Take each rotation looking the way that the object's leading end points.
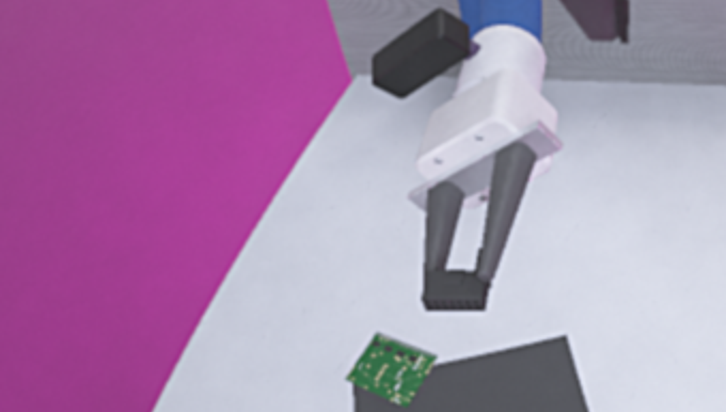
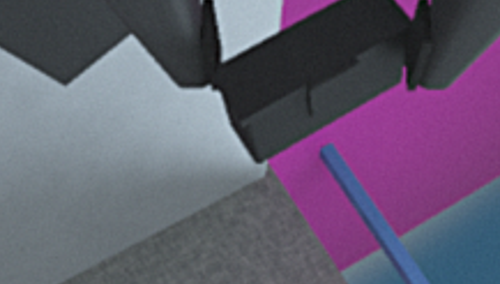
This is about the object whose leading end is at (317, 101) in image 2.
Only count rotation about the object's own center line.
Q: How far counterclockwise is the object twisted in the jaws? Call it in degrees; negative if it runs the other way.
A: 31

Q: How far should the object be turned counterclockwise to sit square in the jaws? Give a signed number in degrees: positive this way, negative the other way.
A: -31
